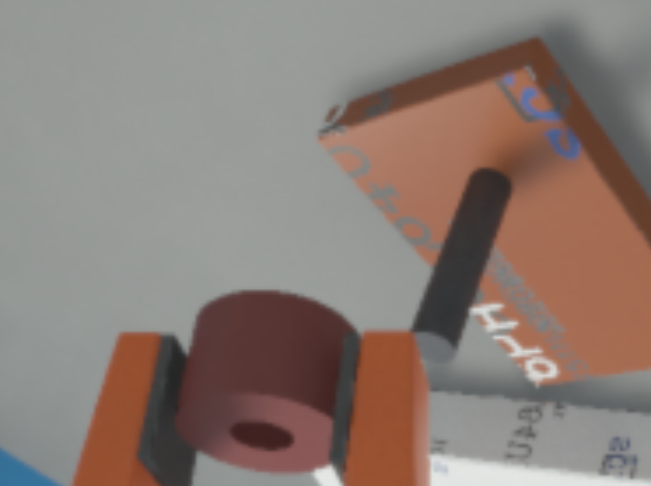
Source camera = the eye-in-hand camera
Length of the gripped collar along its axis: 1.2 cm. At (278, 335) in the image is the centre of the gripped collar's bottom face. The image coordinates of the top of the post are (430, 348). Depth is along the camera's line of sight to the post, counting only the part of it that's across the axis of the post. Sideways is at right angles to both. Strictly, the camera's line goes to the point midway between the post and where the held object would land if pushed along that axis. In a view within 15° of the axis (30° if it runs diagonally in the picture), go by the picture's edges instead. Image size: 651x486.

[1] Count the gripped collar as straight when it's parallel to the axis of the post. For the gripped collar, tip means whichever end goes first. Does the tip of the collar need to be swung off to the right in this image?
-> Yes.
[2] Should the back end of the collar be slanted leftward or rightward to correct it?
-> It should be slanted leftward.
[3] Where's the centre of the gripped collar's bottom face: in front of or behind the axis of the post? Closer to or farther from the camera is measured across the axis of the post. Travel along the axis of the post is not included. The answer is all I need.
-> in front
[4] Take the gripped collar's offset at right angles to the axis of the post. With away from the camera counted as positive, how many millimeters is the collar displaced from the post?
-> -8.6 mm
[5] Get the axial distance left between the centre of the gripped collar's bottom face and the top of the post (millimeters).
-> 11.3
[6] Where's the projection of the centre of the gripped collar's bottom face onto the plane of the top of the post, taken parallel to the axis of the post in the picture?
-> (313, 257)
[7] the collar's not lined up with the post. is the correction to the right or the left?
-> to the right
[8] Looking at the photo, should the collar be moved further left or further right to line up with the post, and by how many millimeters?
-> Further right, 17.1 mm
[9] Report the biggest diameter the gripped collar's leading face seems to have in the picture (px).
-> 168
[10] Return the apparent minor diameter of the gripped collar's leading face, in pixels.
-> 86
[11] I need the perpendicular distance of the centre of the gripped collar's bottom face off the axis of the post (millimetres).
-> 19.1
